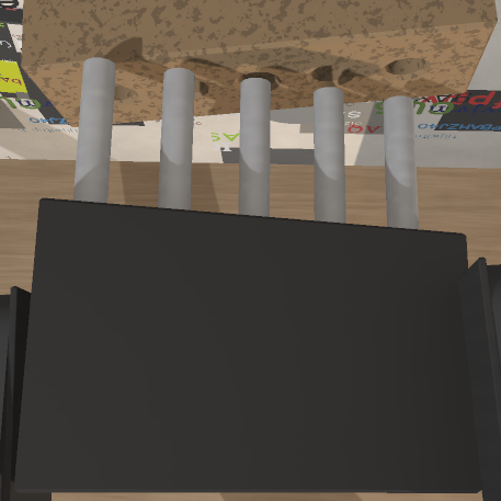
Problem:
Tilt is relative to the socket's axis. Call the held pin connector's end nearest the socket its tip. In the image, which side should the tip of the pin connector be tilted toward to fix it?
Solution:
Left
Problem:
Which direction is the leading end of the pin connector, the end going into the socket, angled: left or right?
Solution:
right
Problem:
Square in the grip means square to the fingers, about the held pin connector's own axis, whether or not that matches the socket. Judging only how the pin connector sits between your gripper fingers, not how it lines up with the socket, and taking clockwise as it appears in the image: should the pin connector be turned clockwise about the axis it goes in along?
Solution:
No
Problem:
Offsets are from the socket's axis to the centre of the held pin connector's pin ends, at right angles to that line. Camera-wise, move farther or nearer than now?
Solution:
Farther
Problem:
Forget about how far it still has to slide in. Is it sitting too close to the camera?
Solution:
Yes
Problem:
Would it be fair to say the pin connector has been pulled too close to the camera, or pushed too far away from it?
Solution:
pulled
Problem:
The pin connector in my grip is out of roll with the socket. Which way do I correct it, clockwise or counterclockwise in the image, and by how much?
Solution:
Counterclockwise, by 20°.
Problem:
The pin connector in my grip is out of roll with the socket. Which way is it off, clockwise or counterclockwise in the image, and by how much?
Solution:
Clockwise, by 20°.
